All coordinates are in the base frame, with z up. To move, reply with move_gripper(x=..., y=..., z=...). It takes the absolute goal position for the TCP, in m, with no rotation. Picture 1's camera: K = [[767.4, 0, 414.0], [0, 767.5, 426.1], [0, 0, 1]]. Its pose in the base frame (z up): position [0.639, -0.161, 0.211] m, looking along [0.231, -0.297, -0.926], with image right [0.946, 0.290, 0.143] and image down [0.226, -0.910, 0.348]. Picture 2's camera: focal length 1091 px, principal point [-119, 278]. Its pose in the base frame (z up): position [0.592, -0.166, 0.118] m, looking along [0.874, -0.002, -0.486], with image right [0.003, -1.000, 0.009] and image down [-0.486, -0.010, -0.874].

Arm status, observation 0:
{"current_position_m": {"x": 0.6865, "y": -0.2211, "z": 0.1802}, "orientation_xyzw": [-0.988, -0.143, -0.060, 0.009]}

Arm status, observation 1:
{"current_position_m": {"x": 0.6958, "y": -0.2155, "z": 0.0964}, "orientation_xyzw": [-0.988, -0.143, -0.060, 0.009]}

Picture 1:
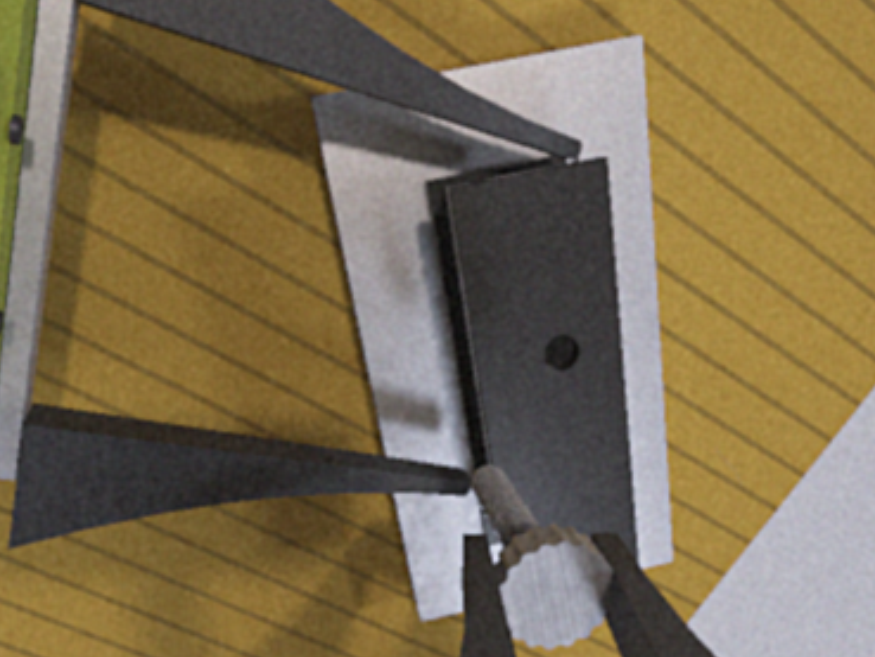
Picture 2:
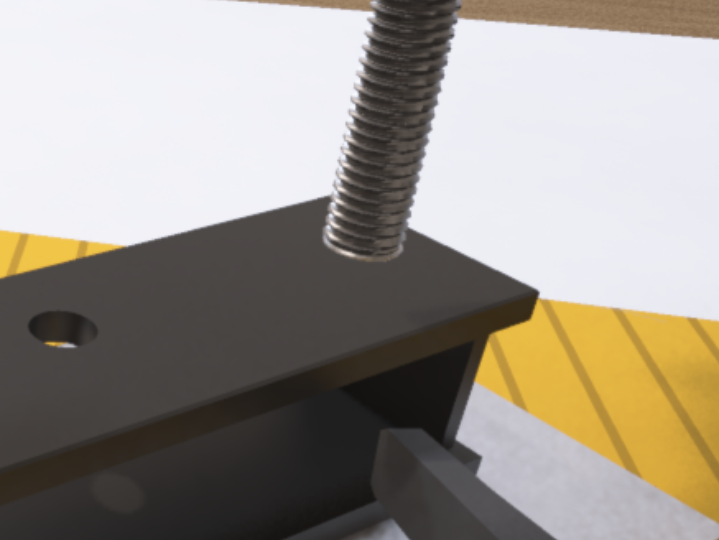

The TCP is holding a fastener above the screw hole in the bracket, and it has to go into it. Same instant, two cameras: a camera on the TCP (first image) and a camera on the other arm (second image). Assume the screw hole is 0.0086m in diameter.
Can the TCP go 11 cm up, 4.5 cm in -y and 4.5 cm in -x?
move_gripper(x=0.6508, y=-0.2605, z=0.2064)

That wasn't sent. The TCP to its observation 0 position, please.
move_gripper(x=0.6865, y=-0.2211, z=0.1802)
